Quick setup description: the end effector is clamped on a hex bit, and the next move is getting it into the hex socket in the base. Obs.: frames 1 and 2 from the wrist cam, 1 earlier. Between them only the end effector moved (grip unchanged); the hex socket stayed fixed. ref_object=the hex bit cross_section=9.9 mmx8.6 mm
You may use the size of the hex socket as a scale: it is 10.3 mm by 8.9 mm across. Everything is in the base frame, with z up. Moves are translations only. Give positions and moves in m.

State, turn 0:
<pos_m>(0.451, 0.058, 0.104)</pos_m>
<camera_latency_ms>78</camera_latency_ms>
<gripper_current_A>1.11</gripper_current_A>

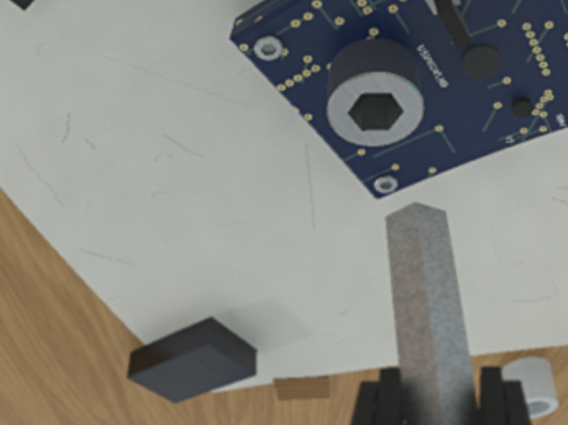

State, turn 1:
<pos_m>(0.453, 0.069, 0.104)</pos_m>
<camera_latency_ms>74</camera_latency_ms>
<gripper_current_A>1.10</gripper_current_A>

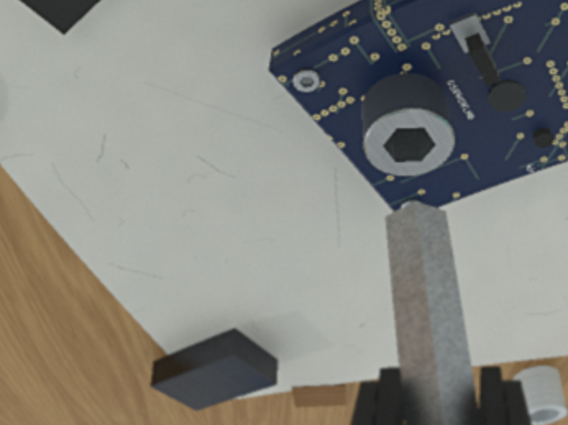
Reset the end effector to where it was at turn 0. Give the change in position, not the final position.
(-0.002, -0.011, 0.000)
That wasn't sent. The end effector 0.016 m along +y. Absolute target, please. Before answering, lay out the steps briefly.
Now at (0.453, 0.069, 0.104)
Move by (0.000, 0.016, 0.000)
x: 0.453 + 0.000 = 0.453
y: 0.069 + 0.016 = 0.085
z: 0.104 + 0.000 = 0.104
=> (0.453, 0.085, 0.104)
